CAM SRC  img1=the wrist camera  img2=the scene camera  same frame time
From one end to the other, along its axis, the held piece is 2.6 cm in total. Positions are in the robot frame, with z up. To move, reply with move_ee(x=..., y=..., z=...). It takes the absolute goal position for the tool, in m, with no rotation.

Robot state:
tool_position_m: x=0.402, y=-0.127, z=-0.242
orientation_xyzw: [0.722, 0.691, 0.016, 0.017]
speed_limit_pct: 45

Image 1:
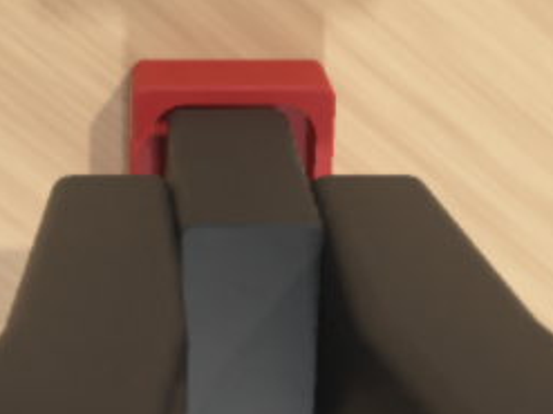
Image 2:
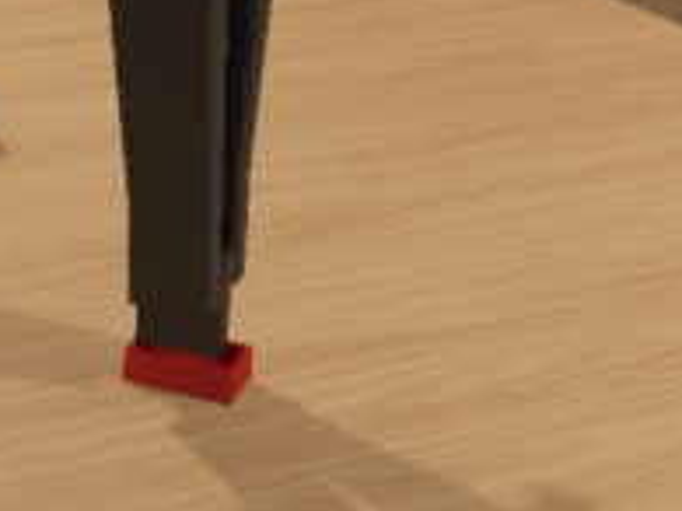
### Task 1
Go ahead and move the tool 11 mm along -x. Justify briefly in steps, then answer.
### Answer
Now at x=0.402, y=-0.127, z=-0.242
Move by x=-0.011, y=0.000, z=0.000
x: 0.402 - 0.011 = 0.391
y: -0.127 + 0.000 = -0.127
z: -0.242 + 0.000 = -0.242
Answer: move_ee(x=0.391, y=-0.127, z=-0.242)

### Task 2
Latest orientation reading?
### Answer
[0.722, 0.691, 0.016, 0.017]
